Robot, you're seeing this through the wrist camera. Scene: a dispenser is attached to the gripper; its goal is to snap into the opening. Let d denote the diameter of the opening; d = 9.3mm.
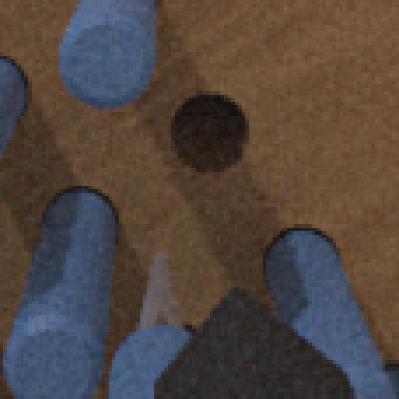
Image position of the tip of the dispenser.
(160, 255)
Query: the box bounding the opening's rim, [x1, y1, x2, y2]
[170, 92, 249, 173]
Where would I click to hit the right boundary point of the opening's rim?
(249, 132)
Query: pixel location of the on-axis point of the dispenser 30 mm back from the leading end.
(161, 364)
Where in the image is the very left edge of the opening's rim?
(170, 132)
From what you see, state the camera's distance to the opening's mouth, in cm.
17.1 cm
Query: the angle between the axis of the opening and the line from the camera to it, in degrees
12 degrees
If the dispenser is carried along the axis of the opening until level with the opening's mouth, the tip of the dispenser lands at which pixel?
(160, 218)
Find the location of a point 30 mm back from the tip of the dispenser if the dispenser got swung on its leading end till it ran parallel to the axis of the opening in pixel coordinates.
(161, 364)
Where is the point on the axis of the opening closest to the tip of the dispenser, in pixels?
(214, 160)
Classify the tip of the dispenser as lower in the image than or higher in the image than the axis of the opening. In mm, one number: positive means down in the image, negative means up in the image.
10
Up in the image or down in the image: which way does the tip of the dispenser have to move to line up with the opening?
up
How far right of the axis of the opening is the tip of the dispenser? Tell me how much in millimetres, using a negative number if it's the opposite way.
-6
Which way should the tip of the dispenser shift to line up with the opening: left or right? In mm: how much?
right, 6 mm
